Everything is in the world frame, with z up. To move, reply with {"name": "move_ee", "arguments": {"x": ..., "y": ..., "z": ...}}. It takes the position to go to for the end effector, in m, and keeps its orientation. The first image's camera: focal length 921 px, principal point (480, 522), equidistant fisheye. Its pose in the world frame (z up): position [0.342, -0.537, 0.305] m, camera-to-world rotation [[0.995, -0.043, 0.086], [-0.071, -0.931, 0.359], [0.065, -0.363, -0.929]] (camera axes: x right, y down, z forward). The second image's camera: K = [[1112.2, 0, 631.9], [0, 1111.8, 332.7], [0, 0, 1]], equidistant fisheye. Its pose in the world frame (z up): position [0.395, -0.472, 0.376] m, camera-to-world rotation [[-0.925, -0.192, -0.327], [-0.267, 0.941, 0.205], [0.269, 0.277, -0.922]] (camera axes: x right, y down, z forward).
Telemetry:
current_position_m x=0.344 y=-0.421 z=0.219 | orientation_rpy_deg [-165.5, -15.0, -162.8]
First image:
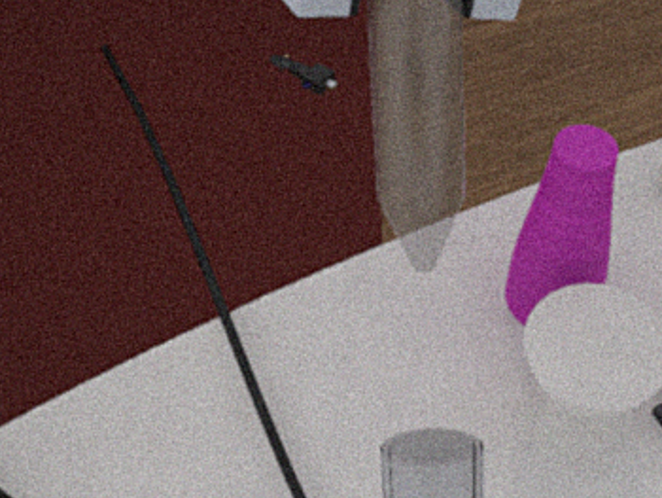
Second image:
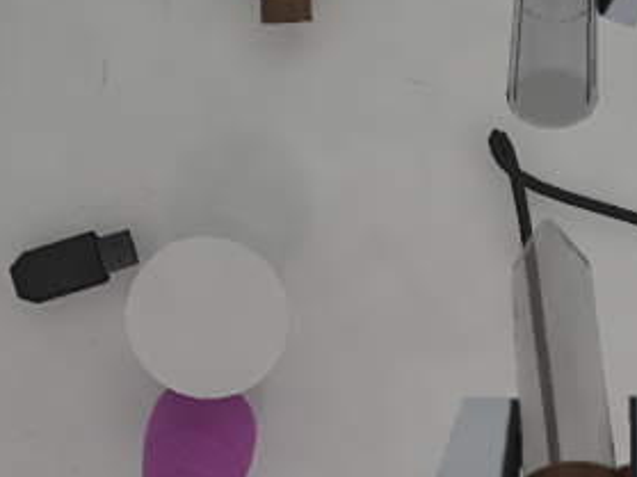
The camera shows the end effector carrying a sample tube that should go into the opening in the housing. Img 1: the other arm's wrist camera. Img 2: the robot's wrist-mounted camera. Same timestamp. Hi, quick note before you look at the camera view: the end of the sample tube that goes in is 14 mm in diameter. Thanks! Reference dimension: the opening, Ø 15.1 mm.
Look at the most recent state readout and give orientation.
[-165.5, -15.0, -162.8]
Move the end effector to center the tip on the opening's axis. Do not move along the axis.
{"name": "move_ee", "arguments": {"x": 0.345, "y": -0.422, "z": 0.220}}
